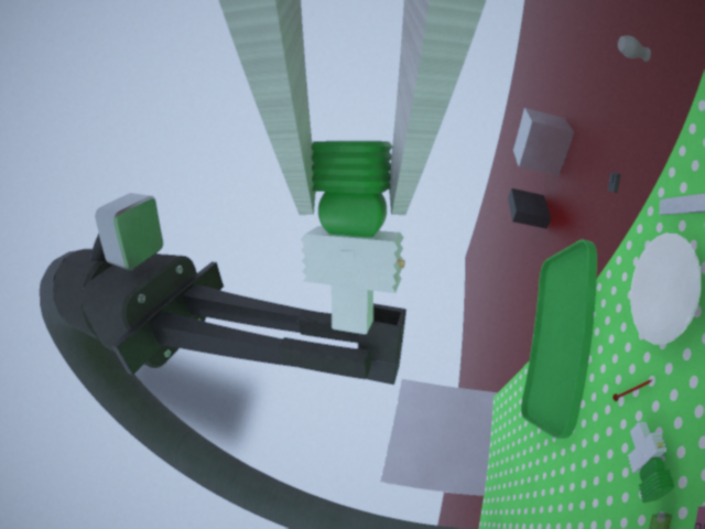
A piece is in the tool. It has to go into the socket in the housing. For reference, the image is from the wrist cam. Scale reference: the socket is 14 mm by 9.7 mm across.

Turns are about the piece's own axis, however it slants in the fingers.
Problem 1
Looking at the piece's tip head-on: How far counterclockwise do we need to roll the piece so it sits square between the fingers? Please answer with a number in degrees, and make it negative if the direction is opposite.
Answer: -17
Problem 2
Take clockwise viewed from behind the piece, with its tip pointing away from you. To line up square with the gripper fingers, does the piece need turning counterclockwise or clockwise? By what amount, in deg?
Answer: 17° counterclockwise
